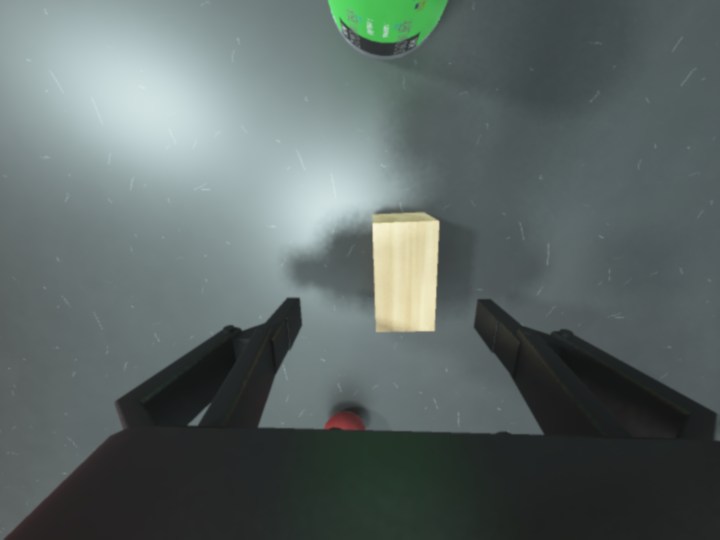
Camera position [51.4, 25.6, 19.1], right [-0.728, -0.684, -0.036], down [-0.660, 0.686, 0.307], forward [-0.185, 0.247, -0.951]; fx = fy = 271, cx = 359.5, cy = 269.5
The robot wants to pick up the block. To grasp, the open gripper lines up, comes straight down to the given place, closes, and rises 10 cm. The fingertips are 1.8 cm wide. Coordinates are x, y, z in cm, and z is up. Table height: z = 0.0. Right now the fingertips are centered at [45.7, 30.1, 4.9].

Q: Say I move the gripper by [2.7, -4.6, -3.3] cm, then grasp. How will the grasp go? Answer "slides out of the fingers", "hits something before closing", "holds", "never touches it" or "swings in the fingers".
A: holds

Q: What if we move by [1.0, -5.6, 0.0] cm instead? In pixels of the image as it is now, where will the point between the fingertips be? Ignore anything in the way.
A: [449, 230]

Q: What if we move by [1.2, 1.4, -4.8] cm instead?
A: [358, 284]

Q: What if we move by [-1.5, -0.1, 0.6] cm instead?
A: [408, 333]

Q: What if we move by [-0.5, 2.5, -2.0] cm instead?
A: [364, 327]

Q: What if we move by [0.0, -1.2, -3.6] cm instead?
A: [396, 278]

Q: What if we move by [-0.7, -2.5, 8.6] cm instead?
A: [497, 420]
